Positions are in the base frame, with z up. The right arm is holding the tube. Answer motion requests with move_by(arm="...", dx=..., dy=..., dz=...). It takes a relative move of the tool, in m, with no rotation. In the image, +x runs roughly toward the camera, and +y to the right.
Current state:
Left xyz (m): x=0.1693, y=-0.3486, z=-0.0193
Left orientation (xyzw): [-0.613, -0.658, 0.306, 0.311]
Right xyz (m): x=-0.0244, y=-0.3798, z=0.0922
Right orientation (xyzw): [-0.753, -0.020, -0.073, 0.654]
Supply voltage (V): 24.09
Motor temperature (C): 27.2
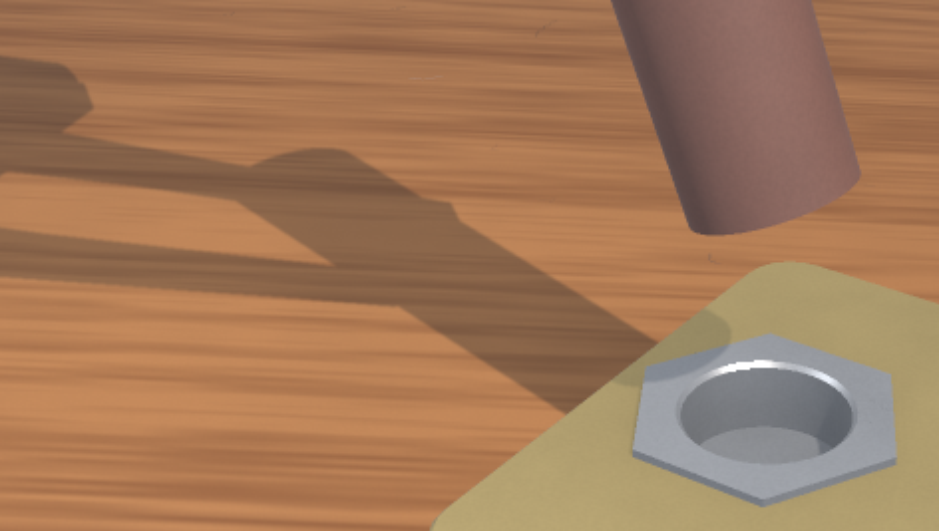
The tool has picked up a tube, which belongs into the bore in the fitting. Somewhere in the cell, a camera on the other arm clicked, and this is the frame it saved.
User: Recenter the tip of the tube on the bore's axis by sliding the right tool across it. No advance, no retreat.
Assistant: move_by(arm="right", dx=-0.0055, dy=-0.0007, dz=0.0000)
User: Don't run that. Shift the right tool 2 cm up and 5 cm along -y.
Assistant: move_by(arm="right", dx=0.0000, dy=-0.0500, dz=0.0200)
